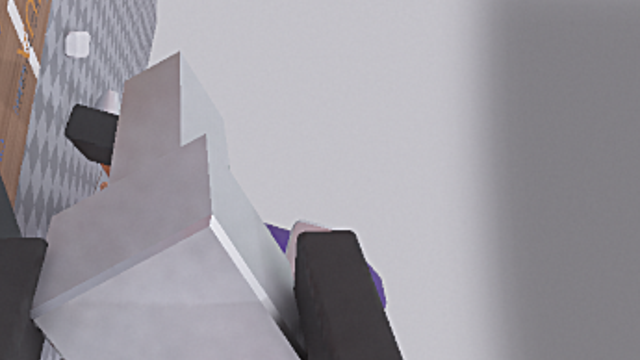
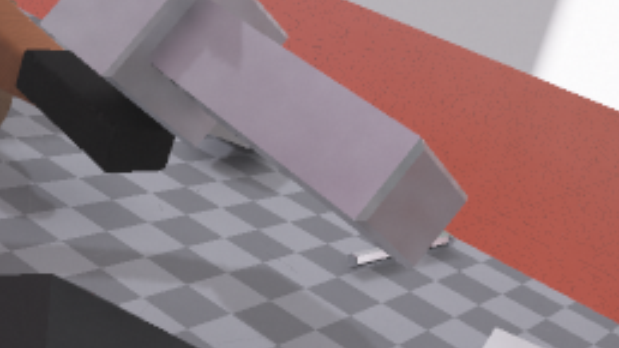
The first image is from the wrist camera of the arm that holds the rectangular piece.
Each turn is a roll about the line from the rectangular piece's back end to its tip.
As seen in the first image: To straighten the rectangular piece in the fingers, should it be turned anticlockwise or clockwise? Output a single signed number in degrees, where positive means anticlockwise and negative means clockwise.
-31
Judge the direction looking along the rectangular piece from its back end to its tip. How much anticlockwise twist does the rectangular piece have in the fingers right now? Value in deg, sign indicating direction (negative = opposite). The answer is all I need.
31
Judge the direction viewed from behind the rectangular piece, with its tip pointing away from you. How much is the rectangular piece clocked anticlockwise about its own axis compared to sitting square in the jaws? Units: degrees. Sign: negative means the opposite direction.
31
